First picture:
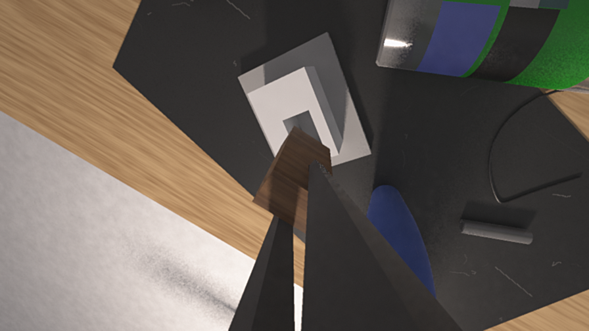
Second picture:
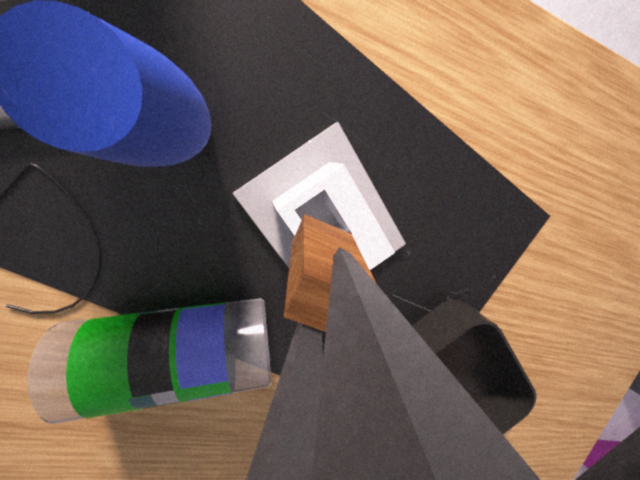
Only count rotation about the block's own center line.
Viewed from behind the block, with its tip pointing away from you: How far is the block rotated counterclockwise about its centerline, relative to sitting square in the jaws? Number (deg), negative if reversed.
5
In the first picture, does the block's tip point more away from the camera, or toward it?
Away
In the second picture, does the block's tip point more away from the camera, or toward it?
Away
